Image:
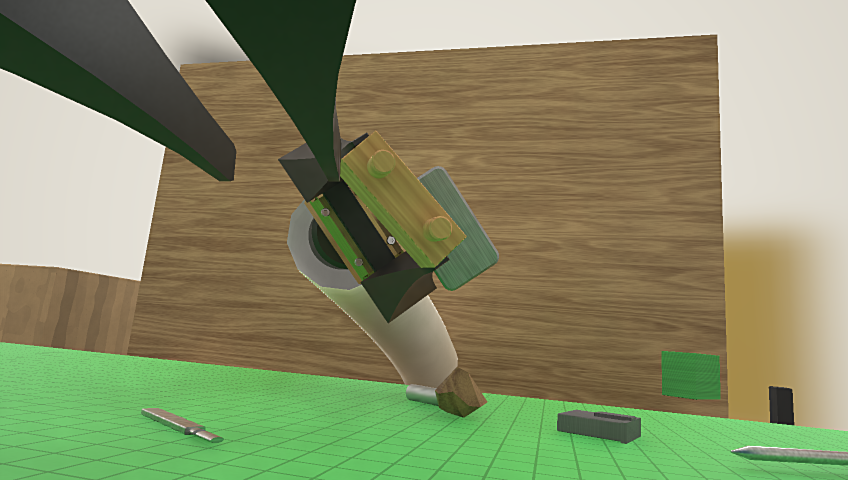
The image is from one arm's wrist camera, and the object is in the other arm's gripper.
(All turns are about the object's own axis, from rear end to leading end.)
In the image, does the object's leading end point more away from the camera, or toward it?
Toward

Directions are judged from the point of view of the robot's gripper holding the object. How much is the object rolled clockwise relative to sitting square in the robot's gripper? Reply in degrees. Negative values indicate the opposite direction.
8

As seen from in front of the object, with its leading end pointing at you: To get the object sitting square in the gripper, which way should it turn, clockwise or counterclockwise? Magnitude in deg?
8 deg clockwise
